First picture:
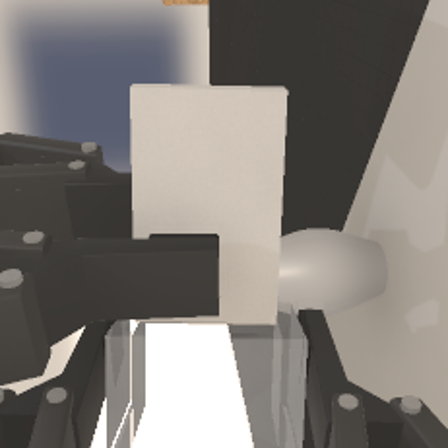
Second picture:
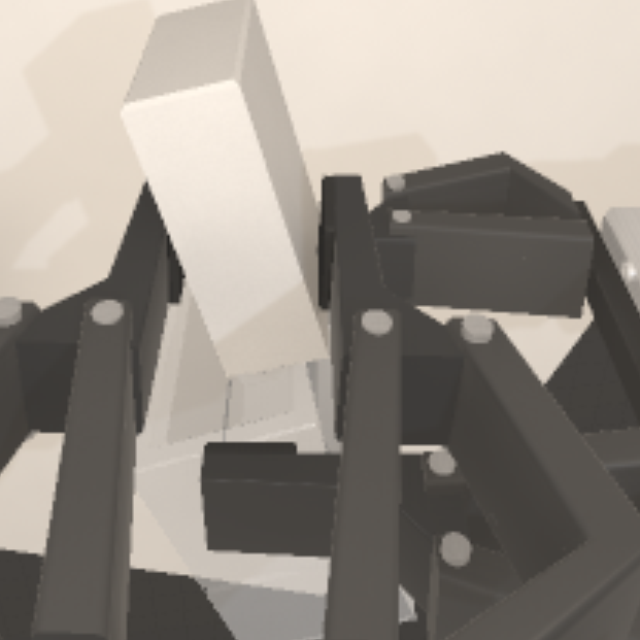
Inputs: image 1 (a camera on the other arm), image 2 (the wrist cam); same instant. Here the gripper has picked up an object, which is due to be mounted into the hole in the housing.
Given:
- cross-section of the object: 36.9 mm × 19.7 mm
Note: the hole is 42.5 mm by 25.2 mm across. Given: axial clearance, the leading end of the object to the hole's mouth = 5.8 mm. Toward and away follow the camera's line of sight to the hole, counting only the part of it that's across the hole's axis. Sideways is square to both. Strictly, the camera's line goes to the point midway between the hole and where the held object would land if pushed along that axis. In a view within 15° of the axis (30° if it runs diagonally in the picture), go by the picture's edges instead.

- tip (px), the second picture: (281, 301)
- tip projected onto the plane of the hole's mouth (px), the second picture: (291, 321)
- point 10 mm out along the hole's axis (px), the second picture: (212, 303)
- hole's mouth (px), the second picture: (230, 337)
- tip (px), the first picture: (207, 311)
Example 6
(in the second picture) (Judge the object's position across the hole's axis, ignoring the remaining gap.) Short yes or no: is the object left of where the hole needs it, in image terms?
No
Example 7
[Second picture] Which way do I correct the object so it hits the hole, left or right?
left
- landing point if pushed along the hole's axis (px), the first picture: (206, 331)
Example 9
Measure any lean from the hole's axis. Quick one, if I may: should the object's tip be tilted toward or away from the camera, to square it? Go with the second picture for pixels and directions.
Toward
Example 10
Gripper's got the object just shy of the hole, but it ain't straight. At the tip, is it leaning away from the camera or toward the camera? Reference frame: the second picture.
Away
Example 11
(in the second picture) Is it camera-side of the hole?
Yes.
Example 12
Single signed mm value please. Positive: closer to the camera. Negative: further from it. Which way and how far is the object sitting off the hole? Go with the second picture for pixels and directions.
5.2
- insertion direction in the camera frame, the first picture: [-0.02, 0.99, 0.15]
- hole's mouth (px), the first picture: (208, 316)
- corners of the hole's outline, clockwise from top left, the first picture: (145, 304), (274, 306), (282, 331), (132, 328)
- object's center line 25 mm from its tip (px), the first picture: (208, 223)
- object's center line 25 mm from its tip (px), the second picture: (247, 203)
